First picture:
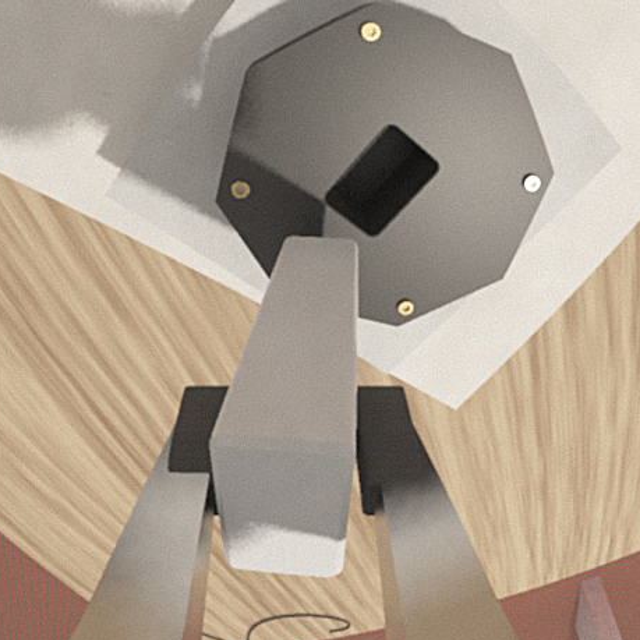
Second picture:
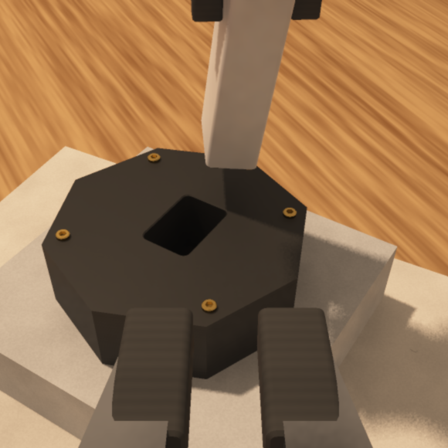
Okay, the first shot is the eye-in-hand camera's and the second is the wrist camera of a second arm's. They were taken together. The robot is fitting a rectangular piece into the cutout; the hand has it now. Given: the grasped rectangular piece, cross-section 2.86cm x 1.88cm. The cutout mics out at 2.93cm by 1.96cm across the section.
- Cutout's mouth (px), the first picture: [382, 182]
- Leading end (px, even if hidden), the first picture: [319, 286]
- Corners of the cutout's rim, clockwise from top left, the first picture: [390, 121], [442, 166], [373, 239], [321, 200]
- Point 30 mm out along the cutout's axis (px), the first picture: [402, 223]
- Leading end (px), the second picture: [227, 144]
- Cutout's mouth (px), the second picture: [186, 223]
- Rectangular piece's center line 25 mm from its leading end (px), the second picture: [238, 88]
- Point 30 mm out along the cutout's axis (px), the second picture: [183, 156]
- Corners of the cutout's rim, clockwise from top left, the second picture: [140, 236], [186, 193], [229, 211], [185, 257]
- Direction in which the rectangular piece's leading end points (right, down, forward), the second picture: [-0.14, 0.60, 0.79]
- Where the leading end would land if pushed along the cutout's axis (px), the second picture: [227, 180]
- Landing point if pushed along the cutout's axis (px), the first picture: [316, 259]

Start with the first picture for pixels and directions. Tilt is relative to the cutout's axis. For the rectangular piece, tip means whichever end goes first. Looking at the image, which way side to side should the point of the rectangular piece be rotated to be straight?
Left

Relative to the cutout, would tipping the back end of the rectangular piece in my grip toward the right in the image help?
Yes

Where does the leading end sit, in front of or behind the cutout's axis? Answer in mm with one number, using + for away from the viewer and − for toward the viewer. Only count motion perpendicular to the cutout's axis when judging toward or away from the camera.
18

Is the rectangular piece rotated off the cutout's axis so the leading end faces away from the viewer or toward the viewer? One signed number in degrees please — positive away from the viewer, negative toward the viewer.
7

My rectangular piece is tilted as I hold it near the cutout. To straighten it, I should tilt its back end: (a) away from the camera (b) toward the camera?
a

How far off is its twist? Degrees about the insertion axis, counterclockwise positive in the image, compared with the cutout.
+38
